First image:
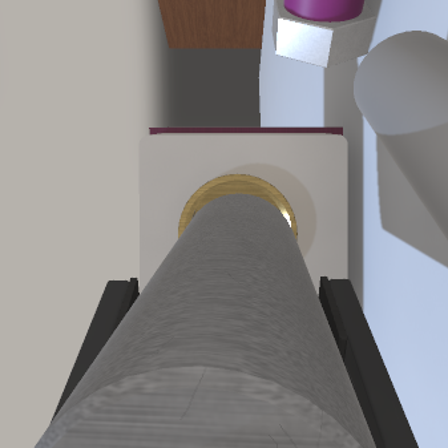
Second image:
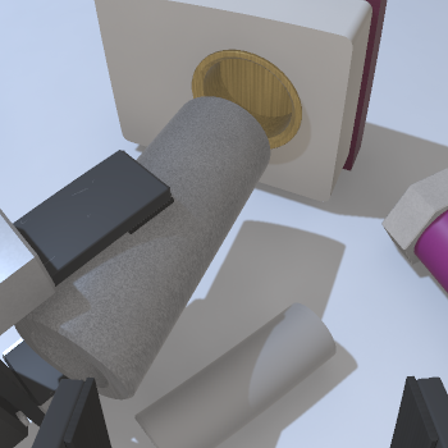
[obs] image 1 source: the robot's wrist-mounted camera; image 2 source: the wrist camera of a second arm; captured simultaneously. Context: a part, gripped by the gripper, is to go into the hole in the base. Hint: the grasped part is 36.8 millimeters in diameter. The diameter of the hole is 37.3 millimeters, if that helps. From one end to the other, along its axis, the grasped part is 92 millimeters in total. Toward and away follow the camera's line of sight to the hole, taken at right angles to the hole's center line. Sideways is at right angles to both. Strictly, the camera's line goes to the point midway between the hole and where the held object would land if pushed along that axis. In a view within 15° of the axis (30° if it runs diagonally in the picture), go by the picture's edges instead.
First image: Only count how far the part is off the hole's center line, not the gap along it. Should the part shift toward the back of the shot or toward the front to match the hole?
Toward the back

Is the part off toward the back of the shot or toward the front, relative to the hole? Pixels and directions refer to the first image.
Toward the front

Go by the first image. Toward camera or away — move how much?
1.2 mm away from the camera.

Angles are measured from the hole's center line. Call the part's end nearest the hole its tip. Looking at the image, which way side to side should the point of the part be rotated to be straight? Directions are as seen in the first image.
Left

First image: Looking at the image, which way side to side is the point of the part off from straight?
Right

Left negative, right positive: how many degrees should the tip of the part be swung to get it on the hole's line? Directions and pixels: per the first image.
-3°
